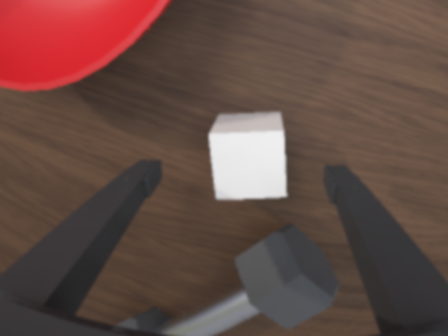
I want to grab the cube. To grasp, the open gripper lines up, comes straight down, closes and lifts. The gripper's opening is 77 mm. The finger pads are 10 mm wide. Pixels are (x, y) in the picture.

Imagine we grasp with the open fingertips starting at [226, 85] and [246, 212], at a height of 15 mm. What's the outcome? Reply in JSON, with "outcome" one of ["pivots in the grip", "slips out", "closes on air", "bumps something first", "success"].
{"outcome": "success"}
